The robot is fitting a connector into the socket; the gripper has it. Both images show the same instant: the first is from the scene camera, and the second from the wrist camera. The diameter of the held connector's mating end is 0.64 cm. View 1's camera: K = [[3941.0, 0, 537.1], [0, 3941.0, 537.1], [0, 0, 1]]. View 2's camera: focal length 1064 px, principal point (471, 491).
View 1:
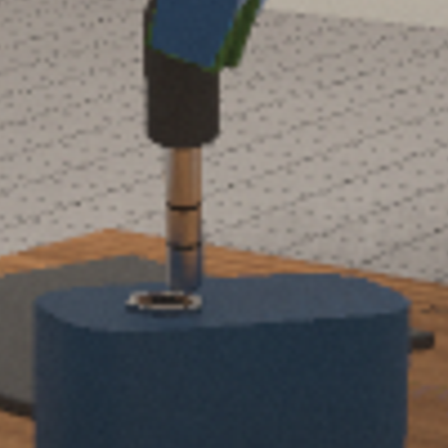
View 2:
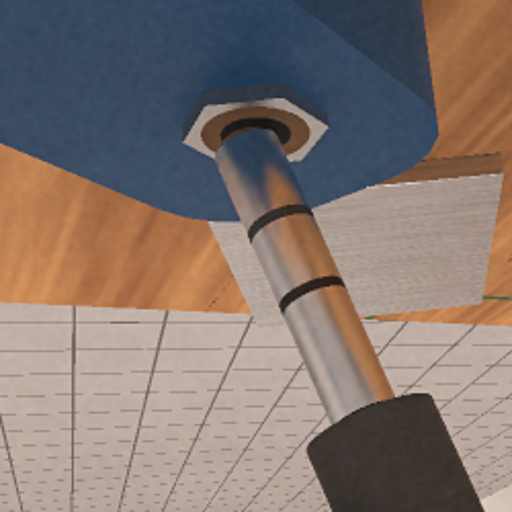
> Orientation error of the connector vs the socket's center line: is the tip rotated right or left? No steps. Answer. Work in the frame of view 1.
Right

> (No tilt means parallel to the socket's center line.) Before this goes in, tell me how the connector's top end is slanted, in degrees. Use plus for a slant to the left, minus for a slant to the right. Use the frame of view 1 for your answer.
+2°

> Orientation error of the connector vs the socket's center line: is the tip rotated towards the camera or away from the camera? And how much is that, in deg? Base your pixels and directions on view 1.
Away, 17 degrees

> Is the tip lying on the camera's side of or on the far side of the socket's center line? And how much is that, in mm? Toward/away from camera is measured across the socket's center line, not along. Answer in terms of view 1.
Far side, 0.4 mm

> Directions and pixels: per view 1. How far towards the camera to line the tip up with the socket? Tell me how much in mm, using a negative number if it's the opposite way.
0.4
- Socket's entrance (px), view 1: (164, 300)
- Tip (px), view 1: (185, 287)
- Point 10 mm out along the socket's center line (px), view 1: (165, 243)
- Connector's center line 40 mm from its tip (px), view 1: (181, 79)
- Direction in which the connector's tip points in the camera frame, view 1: [-0.03, 0.84, 0.55]
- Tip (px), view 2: (243, 141)
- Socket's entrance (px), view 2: (256, 134)
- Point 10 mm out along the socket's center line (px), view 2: (265, 231)
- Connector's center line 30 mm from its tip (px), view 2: (369, 425)
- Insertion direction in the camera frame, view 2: [-0.13, -0.98, 0.15]
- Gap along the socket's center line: 2.3 mm
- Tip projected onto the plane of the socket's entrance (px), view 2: (240, 118)
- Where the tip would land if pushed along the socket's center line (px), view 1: (185, 300)
